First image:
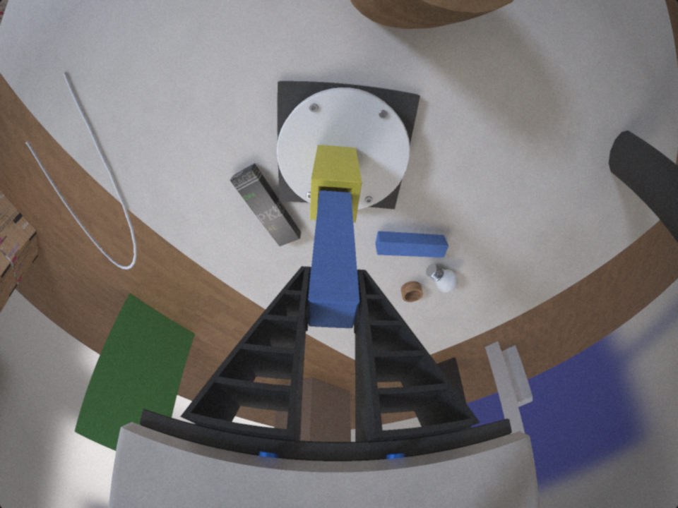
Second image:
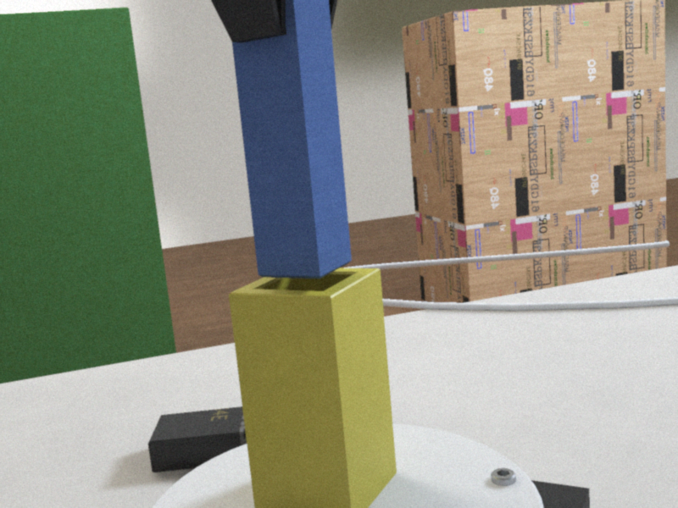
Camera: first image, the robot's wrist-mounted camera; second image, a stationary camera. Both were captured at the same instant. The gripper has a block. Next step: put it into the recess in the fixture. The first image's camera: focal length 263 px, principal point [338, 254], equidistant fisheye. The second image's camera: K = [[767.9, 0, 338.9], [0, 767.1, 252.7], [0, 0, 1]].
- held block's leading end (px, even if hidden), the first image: [334, 204]
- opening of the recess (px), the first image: [334, 201]
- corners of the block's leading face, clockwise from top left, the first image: [320, 191], [349, 193], [346, 216], [319, 214]
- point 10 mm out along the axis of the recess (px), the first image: [334, 210]
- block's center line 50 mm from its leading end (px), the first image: [333, 263]
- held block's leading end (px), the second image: [306, 270]
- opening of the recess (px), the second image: [306, 280]
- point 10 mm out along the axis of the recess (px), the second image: [302, 243]
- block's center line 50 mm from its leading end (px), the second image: [286, 77]
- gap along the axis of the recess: 2.6 mm
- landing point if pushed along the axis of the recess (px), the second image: [307, 279]
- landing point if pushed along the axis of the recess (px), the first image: [334, 201]

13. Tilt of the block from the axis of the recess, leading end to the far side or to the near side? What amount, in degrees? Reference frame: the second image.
0°
